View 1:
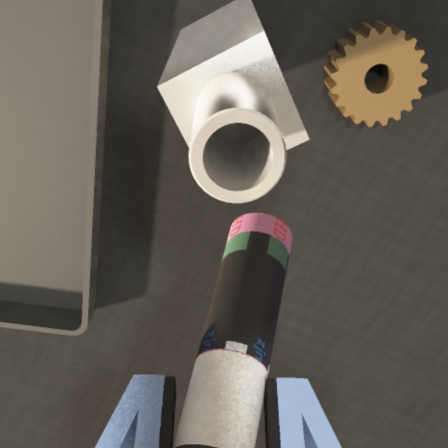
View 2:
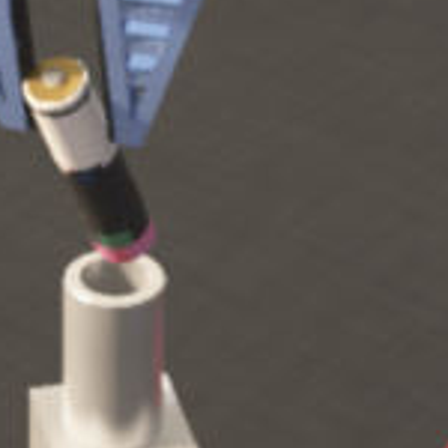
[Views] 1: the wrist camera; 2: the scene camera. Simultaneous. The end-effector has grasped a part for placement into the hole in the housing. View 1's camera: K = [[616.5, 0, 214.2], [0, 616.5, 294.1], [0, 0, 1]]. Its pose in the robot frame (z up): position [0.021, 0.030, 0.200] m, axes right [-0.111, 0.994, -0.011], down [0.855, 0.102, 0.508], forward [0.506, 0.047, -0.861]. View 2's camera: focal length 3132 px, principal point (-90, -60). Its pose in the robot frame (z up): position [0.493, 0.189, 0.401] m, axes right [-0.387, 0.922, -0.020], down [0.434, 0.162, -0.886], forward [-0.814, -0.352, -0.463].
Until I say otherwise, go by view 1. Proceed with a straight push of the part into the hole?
No. Swing the part's back end 13.9° to the right and 21.3° toward the viewer, pivoting on its tip. Shift the part 2.8 mm to the left and 9.0 mm toward the viewer. Then guide it straight in.
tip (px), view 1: (261, 233)
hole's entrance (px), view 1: (237, 158)
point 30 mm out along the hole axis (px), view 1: (242, 226)
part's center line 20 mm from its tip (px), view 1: (239, 330)
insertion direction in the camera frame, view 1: [0.01, -0.51, 0.86]
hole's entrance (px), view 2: (115, 276)
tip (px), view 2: (126, 239)
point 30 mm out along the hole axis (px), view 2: (116, 130)
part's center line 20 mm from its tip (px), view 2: (94, 169)
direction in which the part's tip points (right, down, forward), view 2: [0.31, 0.65, 0.69]
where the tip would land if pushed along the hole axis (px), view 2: (125, 306)
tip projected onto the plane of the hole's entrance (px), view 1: (257, 202)
